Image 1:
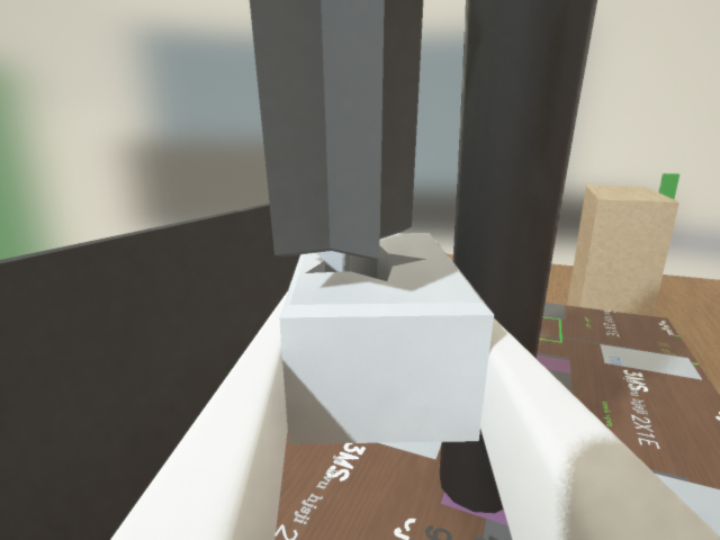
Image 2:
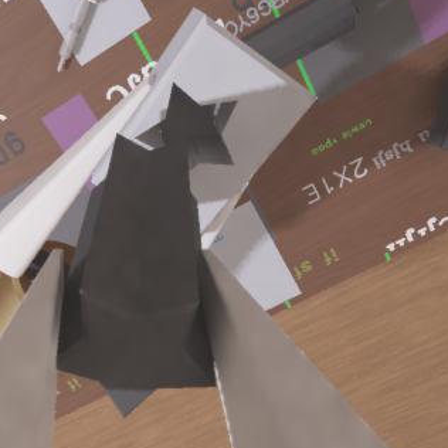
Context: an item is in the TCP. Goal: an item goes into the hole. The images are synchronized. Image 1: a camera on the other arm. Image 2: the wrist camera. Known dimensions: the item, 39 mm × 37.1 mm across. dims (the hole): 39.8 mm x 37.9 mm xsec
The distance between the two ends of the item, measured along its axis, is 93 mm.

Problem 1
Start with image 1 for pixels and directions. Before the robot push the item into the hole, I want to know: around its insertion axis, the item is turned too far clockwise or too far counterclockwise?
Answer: Too far counterclockwise

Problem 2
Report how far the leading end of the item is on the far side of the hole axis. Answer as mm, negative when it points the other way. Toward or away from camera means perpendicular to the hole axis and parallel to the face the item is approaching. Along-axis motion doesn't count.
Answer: -19.3

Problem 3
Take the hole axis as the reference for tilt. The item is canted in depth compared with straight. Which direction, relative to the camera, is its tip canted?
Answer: Away from the camera

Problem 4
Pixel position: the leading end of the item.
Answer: (337, 236)

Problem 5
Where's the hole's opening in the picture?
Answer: (361, 259)

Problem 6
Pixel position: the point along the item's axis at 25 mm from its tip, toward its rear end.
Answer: (334, 137)

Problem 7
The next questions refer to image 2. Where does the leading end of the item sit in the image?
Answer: (146, 178)

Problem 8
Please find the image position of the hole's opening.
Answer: (190, 135)

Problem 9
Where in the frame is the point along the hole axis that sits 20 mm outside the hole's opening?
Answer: (196, 152)

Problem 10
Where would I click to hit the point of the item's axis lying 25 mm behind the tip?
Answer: (143, 210)

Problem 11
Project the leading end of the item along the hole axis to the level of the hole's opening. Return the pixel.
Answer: (145, 166)

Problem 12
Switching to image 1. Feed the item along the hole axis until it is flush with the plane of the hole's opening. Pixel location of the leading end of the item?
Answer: (338, 281)
